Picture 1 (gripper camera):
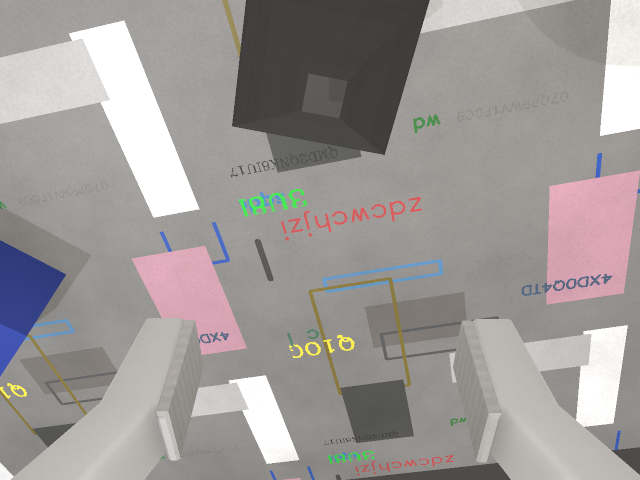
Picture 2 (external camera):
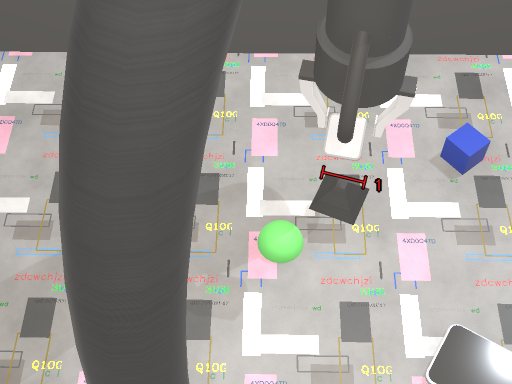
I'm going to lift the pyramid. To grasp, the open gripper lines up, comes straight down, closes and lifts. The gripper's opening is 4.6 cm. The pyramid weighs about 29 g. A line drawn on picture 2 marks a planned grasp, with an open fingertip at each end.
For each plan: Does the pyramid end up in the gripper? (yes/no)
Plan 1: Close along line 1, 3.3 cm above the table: no
